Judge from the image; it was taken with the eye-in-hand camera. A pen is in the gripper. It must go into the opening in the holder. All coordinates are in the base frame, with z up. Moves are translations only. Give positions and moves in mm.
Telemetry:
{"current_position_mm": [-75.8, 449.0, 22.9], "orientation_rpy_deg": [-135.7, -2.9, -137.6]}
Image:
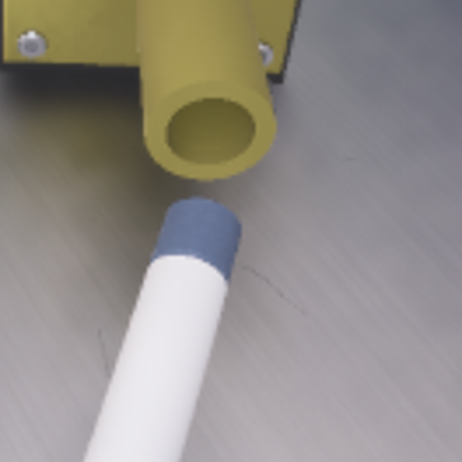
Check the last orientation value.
[-135.7, -2.9, -137.6]

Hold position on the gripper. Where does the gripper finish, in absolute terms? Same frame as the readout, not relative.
[-75.8, 449.0, 22.9]
